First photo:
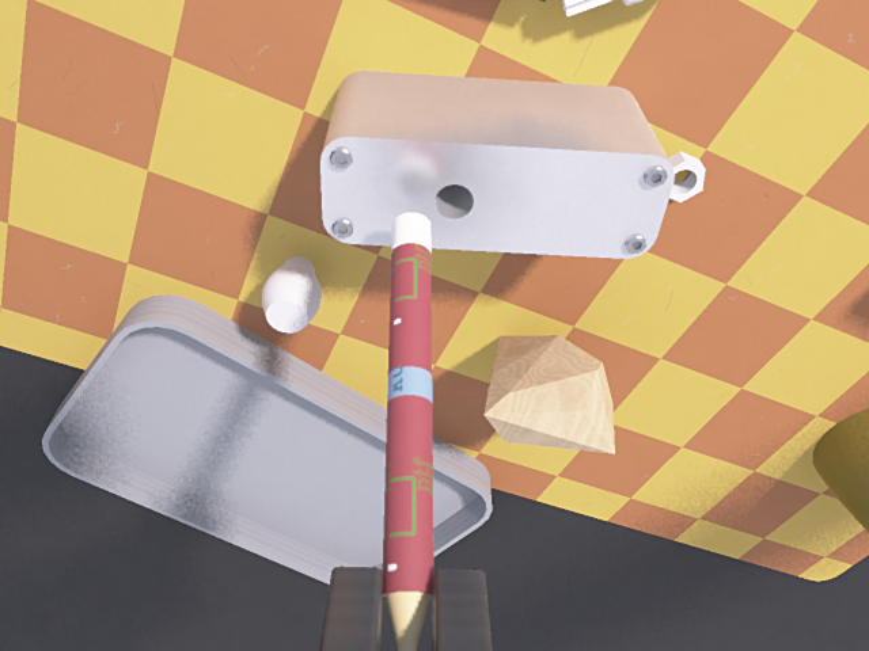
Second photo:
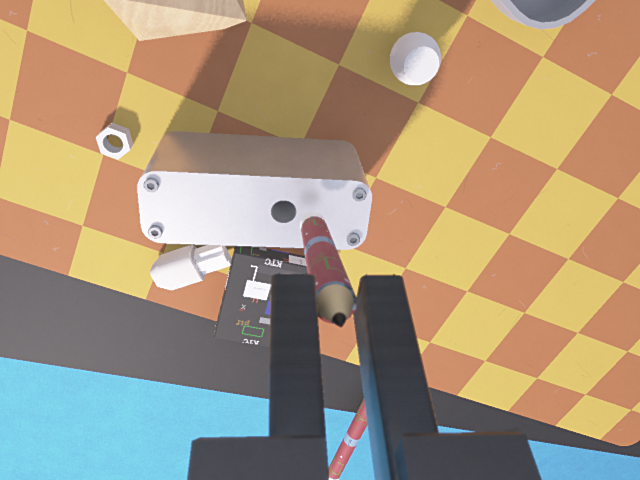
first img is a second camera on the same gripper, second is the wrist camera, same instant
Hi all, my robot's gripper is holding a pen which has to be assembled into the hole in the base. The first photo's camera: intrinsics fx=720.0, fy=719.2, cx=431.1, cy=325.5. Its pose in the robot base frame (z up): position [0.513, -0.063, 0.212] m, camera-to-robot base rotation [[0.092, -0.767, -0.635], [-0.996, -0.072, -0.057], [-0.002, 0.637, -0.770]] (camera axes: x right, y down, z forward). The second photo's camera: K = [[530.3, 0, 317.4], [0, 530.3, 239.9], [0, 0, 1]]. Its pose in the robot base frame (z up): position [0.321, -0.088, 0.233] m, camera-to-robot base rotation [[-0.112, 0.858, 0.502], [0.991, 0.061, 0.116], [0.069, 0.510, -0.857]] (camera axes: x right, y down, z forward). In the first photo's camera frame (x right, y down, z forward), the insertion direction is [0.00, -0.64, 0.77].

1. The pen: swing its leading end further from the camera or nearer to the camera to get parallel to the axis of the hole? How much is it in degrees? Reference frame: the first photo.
18° further
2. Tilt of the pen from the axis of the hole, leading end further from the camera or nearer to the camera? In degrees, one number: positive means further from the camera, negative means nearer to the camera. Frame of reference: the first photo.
-18
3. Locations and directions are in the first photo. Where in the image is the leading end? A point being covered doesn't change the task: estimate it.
[411, 222]
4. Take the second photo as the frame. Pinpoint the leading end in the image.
[312, 224]
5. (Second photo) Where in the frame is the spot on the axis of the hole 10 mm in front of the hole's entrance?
[284, 224]
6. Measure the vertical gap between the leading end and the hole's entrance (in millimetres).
10.4
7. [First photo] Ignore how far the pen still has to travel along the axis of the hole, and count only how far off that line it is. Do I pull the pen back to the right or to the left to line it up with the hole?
right
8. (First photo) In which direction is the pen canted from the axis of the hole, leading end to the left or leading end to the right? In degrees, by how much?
1° left
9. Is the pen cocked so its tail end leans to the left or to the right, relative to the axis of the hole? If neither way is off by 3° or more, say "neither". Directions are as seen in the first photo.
neither
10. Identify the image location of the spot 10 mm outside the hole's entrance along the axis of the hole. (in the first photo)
[455, 221]
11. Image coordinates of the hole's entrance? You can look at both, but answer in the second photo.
[283, 211]
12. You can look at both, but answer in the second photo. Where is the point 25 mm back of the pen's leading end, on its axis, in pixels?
[316, 238]
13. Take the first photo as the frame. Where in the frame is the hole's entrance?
[454, 201]
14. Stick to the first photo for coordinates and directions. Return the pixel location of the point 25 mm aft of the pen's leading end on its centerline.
[410, 305]
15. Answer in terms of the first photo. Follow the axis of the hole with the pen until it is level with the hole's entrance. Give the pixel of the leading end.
[412, 201]
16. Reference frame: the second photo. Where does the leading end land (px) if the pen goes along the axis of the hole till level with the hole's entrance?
[311, 211]
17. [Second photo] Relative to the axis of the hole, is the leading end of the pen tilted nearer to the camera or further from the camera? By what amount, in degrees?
18° further
